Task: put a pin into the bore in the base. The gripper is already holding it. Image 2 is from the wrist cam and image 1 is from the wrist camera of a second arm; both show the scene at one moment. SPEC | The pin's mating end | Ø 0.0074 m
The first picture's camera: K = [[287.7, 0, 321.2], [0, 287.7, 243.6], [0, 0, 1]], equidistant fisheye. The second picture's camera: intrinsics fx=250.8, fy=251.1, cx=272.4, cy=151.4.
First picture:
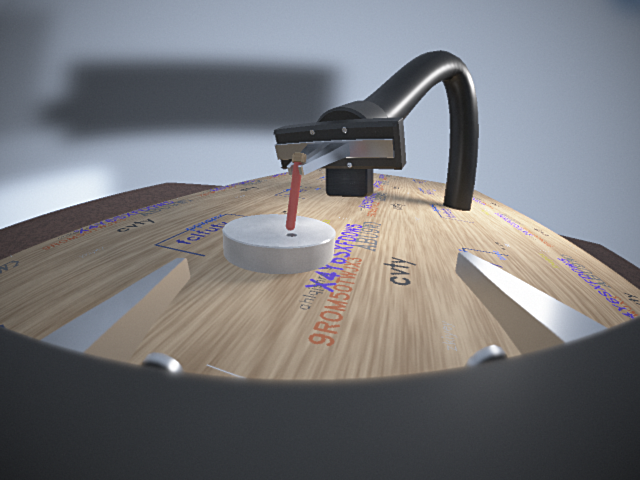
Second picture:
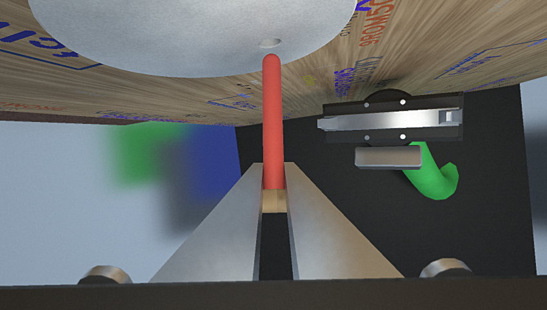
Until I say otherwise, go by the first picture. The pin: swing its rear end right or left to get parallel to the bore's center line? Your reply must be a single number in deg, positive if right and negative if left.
-4

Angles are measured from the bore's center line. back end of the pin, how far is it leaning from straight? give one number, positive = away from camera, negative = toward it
+17°

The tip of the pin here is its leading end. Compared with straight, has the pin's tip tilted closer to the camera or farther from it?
Closer to the camera.

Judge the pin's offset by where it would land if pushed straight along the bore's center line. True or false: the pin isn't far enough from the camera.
True
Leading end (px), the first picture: (289, 230)
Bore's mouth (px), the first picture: (291, 234)
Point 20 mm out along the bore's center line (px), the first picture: (292, 209)
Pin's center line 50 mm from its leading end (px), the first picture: (297, 167)
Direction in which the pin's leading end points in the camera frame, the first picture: [-0.12, 0.99, 0.03]
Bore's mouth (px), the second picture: (270, 43)
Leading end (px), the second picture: (271, 55)
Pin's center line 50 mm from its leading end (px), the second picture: (273, 180)
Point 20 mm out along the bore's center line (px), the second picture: (276, 94)
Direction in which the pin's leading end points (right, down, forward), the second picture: [-0.02, -0.97, 0.25]
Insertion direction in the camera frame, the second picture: [-0.13, -0.99, -0.04]
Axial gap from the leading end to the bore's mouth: 3.9 mm
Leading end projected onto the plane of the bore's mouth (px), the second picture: (270, 45)
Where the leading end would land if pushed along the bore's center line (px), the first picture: (289, 235)
